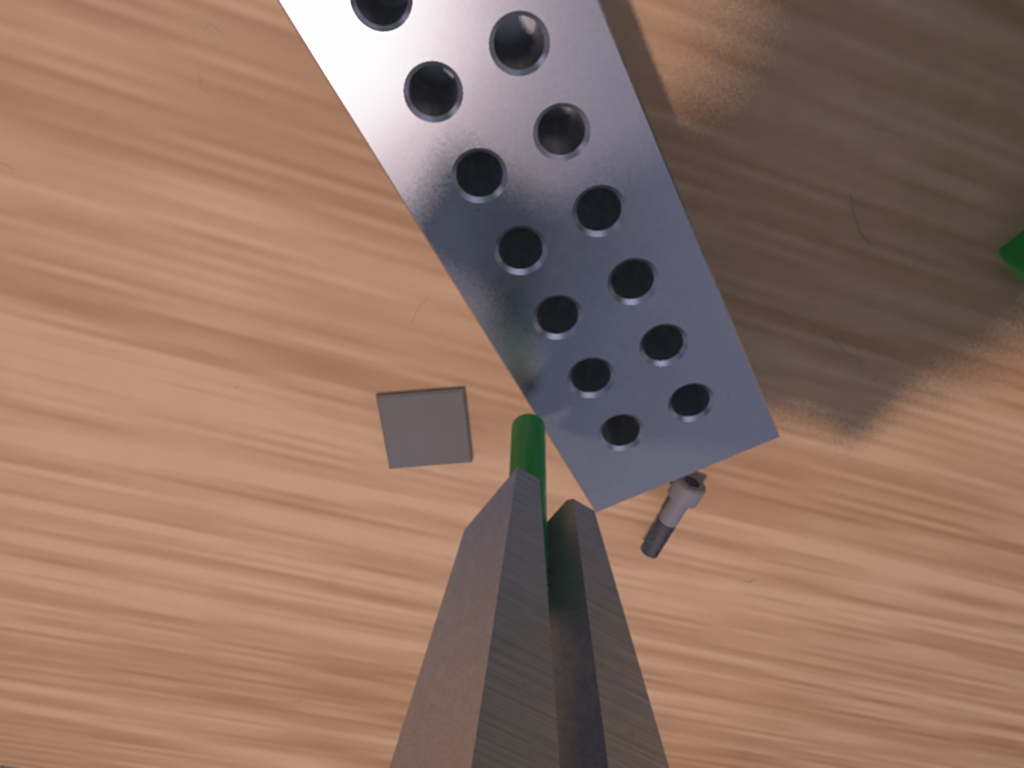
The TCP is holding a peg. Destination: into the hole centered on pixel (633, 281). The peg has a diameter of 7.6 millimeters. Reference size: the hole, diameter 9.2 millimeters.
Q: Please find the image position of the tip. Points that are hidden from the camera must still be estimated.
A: (528,428)
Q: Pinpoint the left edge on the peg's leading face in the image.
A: (511,431)
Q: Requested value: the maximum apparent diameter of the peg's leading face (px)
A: 34
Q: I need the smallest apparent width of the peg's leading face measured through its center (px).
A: 28
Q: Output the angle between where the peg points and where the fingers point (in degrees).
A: 0
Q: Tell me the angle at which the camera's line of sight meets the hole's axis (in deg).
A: 28
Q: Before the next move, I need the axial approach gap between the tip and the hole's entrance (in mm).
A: 9
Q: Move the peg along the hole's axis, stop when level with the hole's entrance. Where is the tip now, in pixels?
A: (525,405)
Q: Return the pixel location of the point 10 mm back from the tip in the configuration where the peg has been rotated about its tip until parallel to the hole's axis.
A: (531,455)
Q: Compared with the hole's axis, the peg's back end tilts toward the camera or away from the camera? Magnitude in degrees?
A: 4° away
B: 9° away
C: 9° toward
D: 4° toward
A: D
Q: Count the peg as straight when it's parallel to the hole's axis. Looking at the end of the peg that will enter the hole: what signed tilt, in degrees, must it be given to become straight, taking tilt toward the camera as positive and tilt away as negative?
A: 4°
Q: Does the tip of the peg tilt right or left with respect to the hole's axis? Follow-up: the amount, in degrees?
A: 4° right
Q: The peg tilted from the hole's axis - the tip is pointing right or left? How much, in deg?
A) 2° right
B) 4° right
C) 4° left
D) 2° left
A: B
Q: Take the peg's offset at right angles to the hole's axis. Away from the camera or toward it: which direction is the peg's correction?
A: Toward the camera.
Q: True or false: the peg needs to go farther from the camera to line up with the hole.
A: False
